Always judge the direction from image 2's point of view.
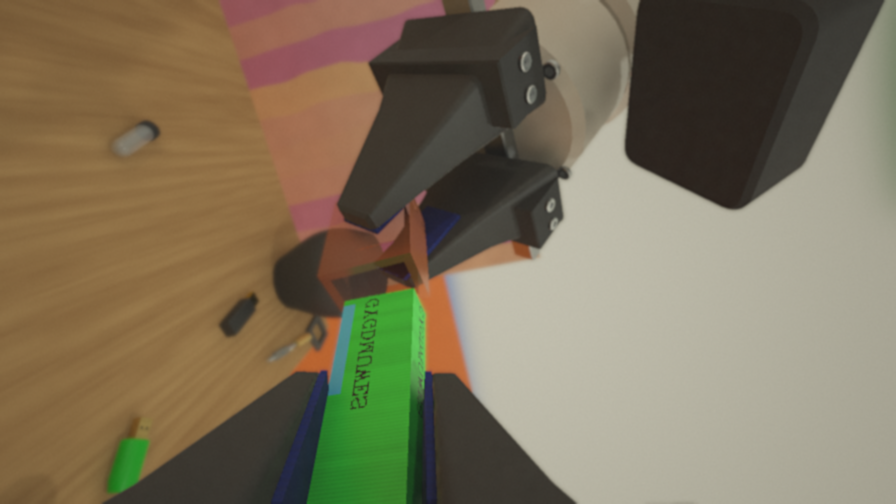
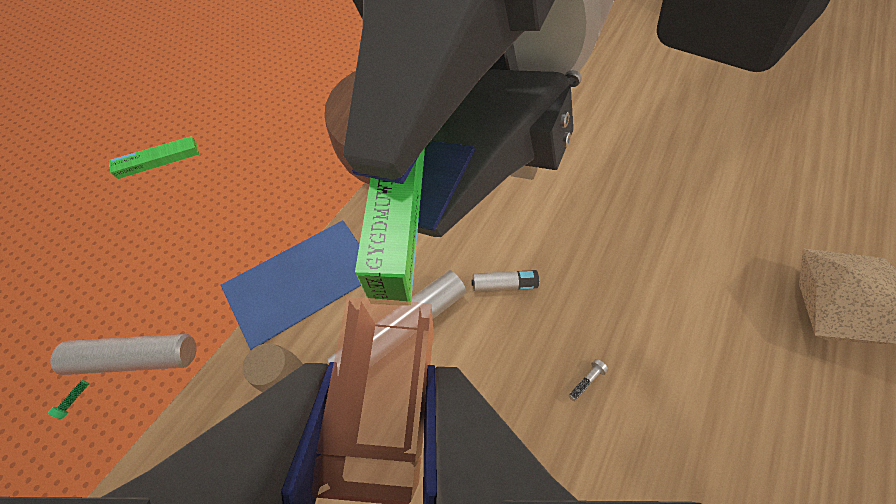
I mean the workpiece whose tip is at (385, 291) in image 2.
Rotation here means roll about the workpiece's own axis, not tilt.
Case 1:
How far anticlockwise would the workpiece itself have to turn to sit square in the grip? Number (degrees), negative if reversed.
19
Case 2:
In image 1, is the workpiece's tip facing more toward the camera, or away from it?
away
